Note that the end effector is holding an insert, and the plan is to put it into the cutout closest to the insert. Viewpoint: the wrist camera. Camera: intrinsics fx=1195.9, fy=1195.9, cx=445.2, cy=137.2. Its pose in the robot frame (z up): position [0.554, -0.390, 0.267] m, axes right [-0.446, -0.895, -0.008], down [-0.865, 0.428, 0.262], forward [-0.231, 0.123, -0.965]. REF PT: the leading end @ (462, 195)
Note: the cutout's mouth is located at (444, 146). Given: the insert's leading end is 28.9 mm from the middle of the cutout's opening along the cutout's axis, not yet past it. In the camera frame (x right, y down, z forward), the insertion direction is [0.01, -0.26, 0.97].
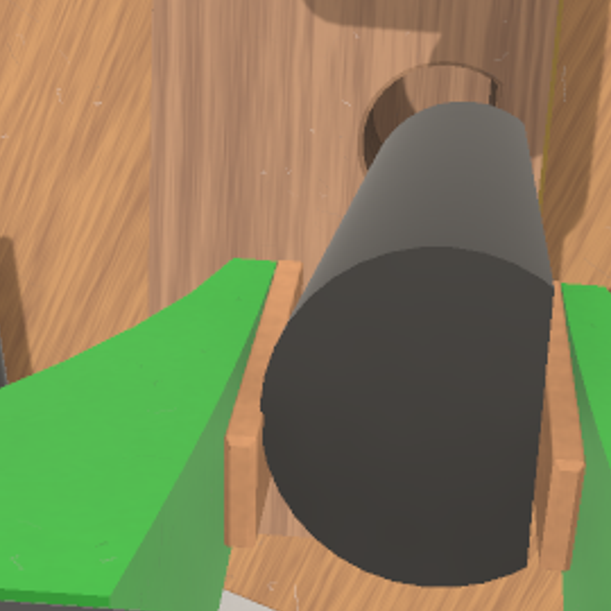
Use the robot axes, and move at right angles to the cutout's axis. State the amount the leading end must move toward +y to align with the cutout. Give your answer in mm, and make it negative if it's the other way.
3.1
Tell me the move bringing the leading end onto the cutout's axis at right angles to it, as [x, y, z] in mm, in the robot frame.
[-0.2, 3.1, 0.0]
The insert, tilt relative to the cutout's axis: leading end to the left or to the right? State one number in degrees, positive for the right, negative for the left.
1.7
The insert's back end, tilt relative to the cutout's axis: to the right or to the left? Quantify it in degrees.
left, 1.7°
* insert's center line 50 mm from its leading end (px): (450, 311)
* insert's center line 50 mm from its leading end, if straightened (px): (466, 365)
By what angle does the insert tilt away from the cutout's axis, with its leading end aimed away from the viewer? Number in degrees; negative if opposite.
5.9
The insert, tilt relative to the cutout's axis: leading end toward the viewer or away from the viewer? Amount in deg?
away, 5.9°
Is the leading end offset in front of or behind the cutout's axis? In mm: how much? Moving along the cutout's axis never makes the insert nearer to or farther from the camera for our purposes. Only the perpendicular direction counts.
in front, 1.5 mm
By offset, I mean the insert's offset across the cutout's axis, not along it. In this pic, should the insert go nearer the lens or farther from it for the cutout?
Farther
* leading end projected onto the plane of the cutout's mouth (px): (461, 137)
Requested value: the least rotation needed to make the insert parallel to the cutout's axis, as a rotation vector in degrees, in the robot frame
[-1, -6, 0]
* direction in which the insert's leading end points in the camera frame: [0.04, -0.16, 0.99]
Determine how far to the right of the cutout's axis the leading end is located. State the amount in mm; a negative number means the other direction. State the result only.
2.7
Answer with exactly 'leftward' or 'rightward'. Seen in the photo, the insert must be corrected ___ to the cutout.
leftward
